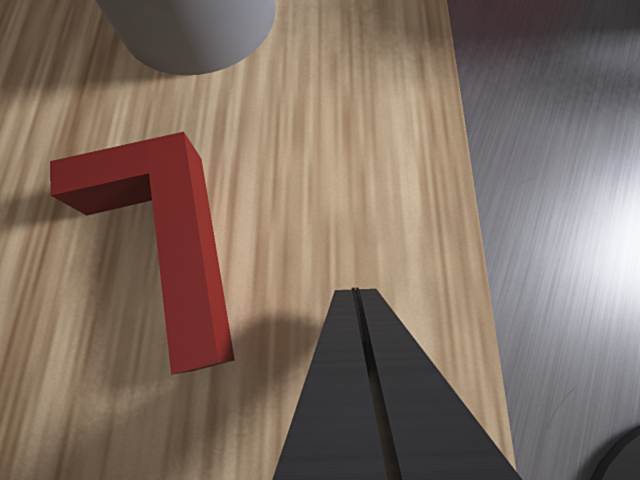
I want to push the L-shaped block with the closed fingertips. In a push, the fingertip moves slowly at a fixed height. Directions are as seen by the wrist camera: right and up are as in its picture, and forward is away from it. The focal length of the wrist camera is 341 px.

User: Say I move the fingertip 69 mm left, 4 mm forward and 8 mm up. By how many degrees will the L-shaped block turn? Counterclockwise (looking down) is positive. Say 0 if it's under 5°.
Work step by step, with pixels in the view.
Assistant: The push goes from (354, 303) to (155, 279).
In the view, it goes mostly left.
The center of mass is at (166, 226).
The push's line passes below the center of mass.
Pushing left, below the center of mass, turns it clockwise.
Answer: -34

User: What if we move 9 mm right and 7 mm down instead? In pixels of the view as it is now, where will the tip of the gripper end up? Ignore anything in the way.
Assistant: (382, 323)

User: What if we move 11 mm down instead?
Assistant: (354, 336)

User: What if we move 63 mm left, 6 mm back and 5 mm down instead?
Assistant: (158, 323)

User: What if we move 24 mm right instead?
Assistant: (425, 303)
